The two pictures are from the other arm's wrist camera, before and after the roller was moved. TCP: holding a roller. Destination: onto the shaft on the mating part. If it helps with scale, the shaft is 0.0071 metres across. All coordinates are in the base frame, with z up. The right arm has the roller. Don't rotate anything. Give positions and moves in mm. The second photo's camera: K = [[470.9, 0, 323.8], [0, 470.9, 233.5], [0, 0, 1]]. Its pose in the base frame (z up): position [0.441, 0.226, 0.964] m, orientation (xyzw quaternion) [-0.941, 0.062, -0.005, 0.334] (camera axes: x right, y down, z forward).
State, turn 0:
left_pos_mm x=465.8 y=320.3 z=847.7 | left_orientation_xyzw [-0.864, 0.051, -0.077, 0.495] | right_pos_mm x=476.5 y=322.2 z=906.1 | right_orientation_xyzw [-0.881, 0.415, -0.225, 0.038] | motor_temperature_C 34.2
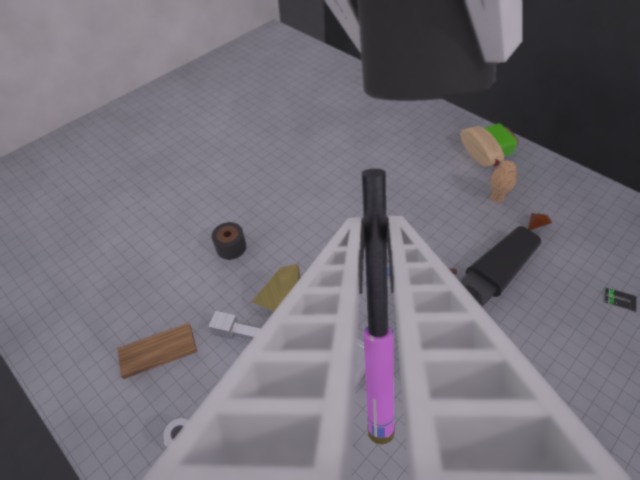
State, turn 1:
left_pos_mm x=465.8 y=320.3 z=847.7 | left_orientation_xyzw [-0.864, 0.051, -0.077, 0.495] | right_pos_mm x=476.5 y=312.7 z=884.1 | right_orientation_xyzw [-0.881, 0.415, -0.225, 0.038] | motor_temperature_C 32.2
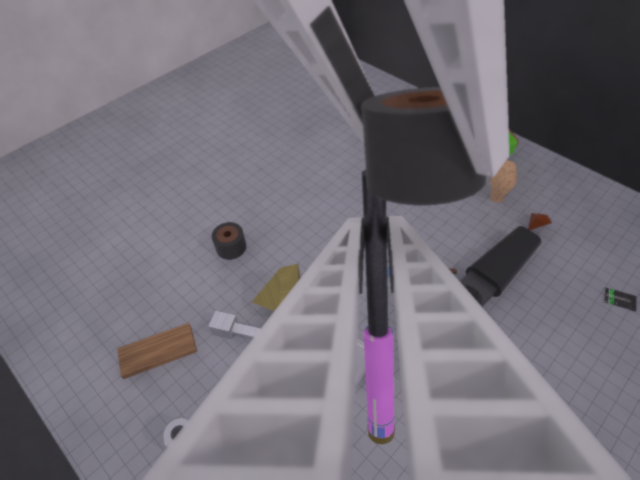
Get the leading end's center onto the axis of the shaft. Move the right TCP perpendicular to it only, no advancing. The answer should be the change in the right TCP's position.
x=-10.0 y=16.4 z=-7.1
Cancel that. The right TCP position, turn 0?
x=476.5 y=322.2 z=906.1
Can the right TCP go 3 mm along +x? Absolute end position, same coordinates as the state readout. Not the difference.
x=479.5 y=312.7 z=884.1
